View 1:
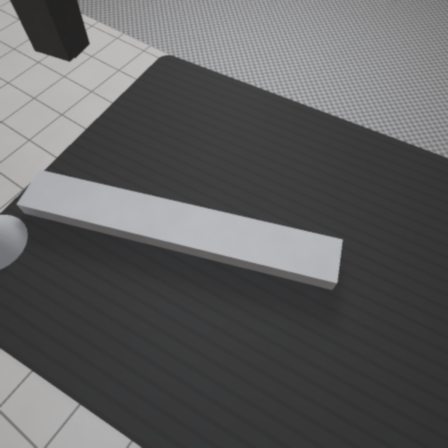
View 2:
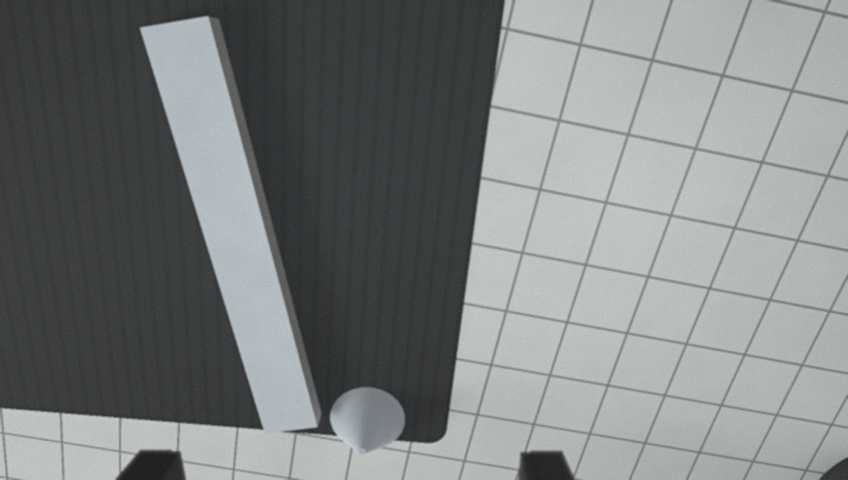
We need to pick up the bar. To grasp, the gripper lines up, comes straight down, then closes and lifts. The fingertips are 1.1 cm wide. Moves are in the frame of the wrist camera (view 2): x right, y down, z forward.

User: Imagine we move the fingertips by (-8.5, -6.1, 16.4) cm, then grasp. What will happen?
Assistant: It's held firmly, and lifts cleanly.

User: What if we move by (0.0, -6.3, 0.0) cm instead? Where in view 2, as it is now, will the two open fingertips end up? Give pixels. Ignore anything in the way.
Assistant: (185, 172) and (518, 172)

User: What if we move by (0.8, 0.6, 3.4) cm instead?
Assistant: (273, 435) and (523, 436)

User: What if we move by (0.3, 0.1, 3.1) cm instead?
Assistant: (249, 421) and (506, 422)

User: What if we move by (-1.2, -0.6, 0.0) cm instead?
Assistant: (130, 444) and (463, 445)

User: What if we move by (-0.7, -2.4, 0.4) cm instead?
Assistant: (163, 350) and (482, 351)
